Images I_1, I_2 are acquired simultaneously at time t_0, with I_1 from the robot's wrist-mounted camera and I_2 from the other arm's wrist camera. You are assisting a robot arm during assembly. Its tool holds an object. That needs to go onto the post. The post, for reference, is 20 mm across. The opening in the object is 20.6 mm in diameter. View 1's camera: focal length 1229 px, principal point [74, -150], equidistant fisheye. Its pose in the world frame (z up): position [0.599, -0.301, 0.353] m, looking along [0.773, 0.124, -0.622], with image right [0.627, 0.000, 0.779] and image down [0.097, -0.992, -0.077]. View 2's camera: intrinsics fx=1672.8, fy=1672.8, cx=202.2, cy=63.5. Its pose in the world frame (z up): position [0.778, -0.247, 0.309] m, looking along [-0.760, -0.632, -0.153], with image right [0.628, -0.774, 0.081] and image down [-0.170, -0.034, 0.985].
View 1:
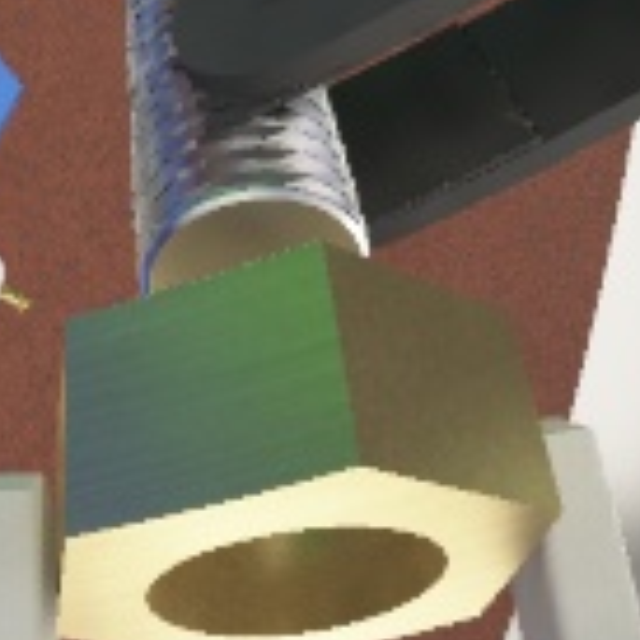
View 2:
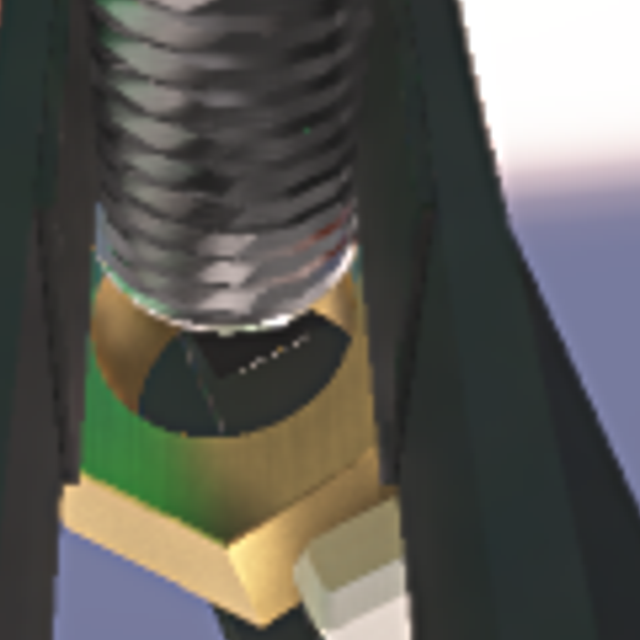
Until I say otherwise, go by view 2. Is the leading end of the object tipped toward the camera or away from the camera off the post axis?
Toward
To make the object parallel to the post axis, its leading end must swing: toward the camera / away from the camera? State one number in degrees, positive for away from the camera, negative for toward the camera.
5
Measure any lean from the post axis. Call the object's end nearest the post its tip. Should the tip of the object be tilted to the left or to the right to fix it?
The tip should be tilted to the right.
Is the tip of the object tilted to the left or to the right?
The tip is tilted to the left.
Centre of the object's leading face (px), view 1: [273, 384]
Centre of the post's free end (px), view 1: [257, 281]
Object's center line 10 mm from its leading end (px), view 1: [287, 500]
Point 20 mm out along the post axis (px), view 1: [286, 466]
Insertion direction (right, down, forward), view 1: [0.01, -0.39, 0.92]
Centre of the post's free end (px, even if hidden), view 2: [224, 221]
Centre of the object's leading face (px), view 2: [222, 312]
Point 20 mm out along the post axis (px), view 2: [222, 368]
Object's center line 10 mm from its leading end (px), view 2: [242, 371]
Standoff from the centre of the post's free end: 0.012 m
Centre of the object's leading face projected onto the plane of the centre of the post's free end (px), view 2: [223, 221]
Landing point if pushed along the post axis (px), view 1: [257, 281]
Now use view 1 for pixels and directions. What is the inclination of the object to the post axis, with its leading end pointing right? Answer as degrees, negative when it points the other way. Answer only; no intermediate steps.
1
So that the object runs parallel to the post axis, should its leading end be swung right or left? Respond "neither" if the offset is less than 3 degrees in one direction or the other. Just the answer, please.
neither
